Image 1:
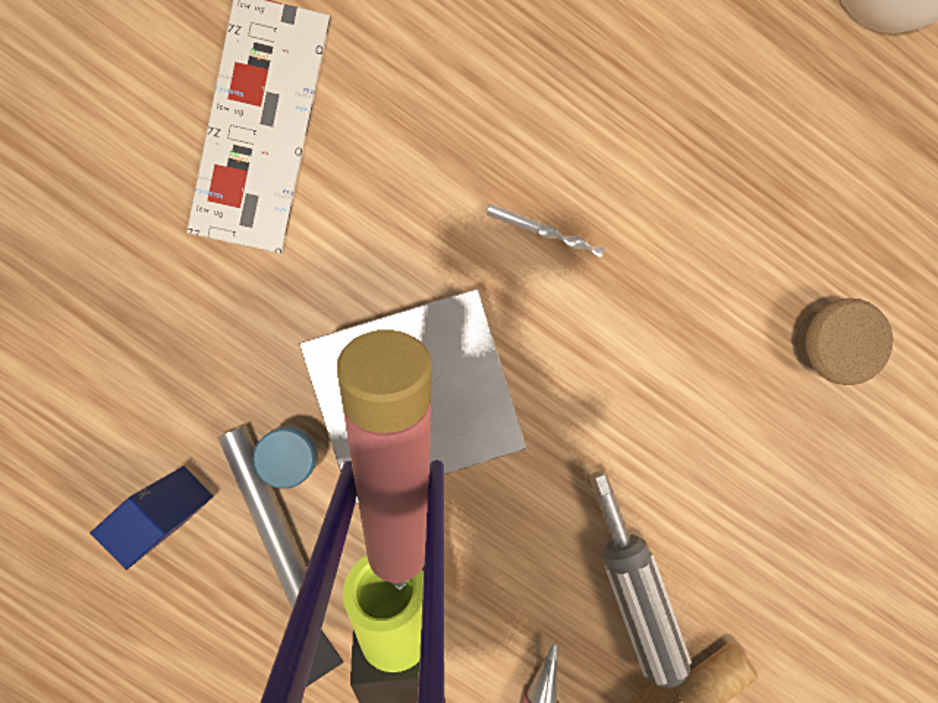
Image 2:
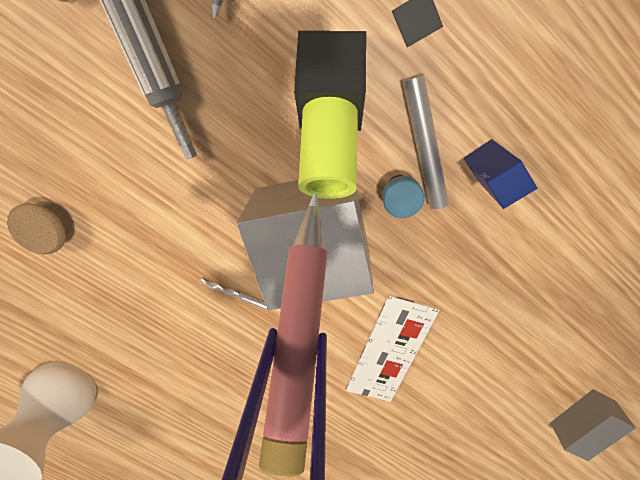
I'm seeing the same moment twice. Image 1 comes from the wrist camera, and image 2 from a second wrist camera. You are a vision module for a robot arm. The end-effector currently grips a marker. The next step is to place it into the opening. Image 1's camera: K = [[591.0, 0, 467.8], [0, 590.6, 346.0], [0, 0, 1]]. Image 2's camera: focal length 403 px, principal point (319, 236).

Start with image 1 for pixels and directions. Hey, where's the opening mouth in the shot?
(384, 588)
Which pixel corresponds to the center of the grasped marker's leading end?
(399, 586)
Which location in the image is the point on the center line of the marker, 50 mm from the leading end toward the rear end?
(395, 523)
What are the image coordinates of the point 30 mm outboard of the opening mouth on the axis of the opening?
(374, 548)
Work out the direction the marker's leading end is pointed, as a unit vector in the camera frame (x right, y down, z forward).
[-0.06, 0.66, 0.75]
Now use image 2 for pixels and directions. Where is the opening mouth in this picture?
(327, 188)
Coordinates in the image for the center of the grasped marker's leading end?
(315, 194)
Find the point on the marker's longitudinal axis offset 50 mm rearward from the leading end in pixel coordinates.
(303, 293)
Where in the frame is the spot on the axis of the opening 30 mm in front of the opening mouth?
(325, 246)
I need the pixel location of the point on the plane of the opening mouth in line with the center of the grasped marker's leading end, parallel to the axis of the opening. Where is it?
(315, 186)
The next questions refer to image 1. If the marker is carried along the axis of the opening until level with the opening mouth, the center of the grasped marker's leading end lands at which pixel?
(400, 591)
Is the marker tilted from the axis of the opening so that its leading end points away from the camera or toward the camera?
Away
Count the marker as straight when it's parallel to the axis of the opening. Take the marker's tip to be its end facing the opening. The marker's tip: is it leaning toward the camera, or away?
away
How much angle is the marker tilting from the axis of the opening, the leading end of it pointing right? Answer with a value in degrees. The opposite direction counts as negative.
-3
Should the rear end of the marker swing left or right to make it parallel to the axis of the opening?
Left
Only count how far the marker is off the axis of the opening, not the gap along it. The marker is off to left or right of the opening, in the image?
Right
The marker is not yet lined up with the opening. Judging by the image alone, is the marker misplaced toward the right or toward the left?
Toward the right
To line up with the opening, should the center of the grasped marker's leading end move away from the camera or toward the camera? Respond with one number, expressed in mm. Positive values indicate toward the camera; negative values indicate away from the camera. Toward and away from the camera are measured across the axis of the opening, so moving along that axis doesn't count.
-2.9
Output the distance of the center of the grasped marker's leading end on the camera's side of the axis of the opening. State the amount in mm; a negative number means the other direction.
2.9
